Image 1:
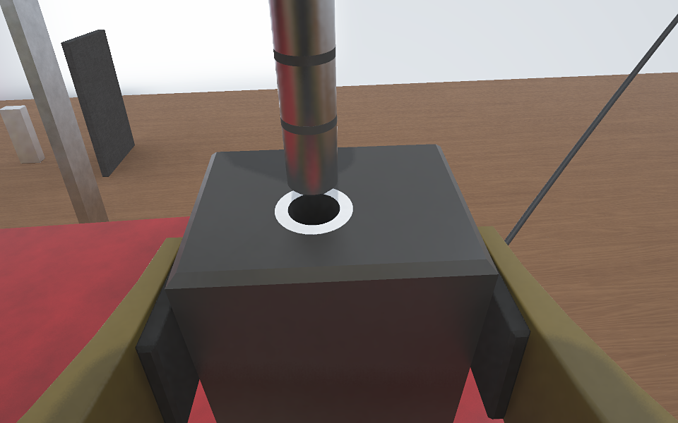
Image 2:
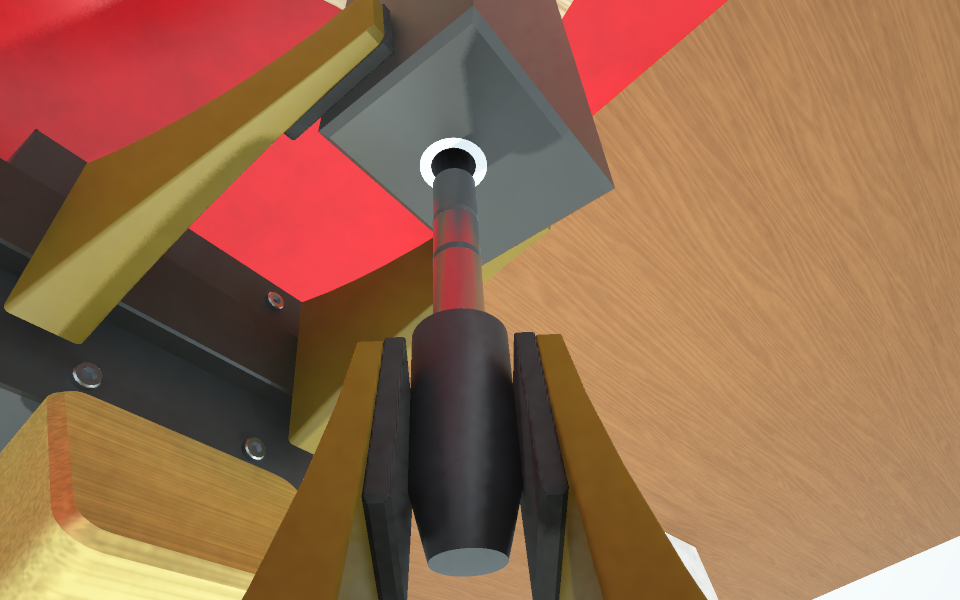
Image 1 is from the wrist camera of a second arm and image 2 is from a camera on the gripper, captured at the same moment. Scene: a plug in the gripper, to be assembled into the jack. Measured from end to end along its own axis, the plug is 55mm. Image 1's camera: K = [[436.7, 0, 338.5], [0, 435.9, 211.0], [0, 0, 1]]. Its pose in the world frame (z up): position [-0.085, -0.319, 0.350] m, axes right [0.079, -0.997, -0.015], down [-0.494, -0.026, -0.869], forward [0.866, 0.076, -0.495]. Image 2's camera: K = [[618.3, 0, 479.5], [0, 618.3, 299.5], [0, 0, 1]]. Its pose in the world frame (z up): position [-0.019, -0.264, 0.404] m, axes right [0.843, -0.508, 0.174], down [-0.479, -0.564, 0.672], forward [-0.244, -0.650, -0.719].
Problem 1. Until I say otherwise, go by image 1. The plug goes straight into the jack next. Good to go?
Yes. It's lined up and straight, so guide it straight in.
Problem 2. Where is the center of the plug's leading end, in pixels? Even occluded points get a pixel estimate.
[313, 186]
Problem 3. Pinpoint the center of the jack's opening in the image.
[313, 208]
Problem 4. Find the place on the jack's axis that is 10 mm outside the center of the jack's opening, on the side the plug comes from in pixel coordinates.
[309, 141]
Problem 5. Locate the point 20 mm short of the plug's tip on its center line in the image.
[302, 19]
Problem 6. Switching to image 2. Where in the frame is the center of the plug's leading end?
[454, 181]
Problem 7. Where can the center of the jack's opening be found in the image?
[453, 166]
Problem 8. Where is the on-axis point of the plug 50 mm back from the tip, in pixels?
[466, 504]
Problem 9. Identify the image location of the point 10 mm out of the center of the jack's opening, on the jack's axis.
[455, 208]
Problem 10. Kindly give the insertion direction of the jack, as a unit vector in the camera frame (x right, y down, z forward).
[-0.05, -0.74, 0.67]
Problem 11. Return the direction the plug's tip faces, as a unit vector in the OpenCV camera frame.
[-0.05, -0.74, 0.67]
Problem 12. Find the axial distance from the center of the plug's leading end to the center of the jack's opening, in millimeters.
3.7 mm
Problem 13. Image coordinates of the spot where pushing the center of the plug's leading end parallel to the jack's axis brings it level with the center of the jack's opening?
[453, 167]
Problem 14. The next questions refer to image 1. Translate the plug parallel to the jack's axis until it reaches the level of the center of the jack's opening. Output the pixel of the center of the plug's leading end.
[314, 209]
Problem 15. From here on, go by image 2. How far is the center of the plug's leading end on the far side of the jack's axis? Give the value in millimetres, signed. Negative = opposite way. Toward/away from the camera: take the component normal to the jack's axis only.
+0.1
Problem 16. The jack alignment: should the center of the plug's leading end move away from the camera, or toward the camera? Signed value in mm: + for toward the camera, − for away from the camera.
+0.1
